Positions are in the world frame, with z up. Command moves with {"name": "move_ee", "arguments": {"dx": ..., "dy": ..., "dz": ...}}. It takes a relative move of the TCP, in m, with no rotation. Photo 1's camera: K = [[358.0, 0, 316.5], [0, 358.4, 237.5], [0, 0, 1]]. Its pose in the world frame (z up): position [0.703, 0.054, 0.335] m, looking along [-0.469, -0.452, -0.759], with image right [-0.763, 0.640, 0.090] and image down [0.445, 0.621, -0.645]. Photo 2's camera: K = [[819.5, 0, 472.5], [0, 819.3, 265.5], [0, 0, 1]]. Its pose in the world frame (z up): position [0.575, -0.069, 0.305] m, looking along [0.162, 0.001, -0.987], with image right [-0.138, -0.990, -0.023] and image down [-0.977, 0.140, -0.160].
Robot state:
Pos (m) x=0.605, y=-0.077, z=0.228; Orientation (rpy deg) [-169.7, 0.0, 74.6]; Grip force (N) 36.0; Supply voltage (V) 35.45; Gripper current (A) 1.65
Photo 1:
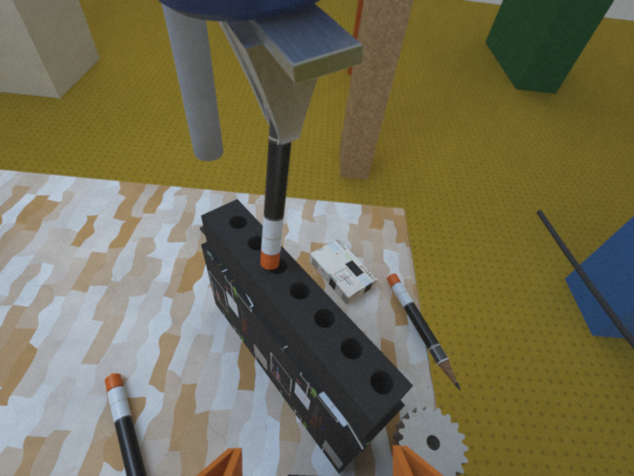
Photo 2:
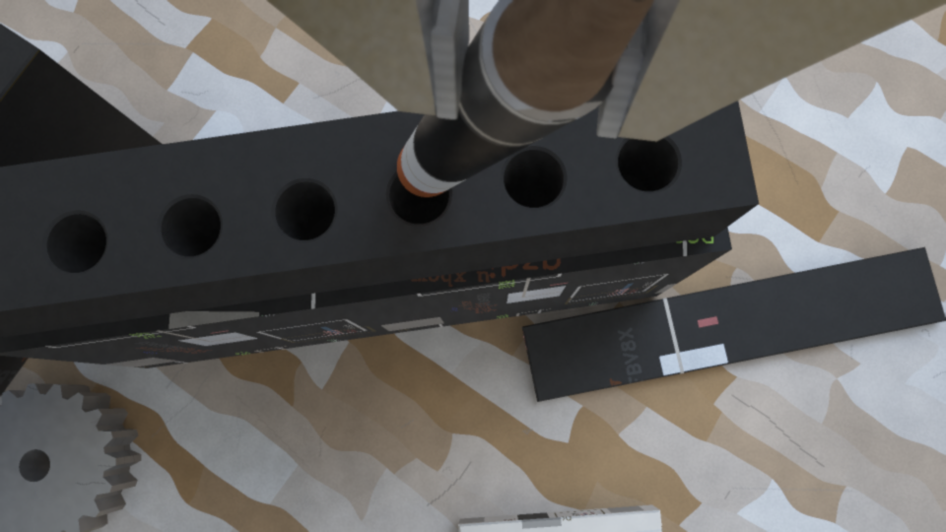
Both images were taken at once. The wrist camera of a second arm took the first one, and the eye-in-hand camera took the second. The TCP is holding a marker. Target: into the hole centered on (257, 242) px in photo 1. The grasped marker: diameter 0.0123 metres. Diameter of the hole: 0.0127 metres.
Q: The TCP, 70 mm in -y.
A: {"name": "move_ee", "arguments": {"dx": 0.000, "dy": -0.070, "dz": 0.000}}
